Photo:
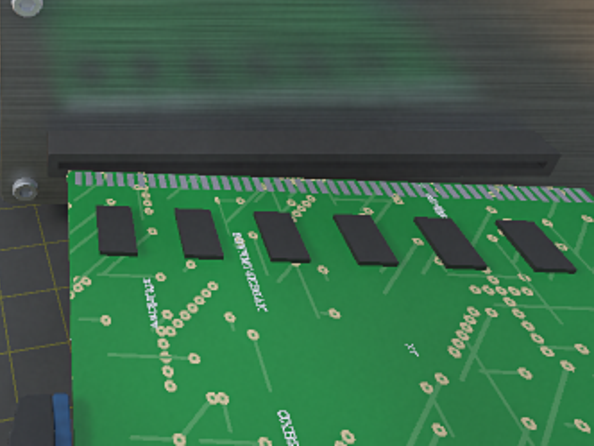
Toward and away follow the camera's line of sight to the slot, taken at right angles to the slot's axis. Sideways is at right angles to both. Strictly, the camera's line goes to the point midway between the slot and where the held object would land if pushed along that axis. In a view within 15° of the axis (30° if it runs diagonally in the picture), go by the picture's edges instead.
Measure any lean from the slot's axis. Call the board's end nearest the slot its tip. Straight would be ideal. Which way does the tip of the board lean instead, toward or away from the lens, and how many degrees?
Away from the lens, 3°

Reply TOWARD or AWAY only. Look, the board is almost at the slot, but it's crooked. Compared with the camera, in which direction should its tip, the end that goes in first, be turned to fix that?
TOWARD

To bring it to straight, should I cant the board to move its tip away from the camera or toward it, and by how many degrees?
Tip toward the camera, 3°

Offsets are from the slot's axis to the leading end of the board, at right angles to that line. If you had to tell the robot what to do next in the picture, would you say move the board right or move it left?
I'd say move it left.
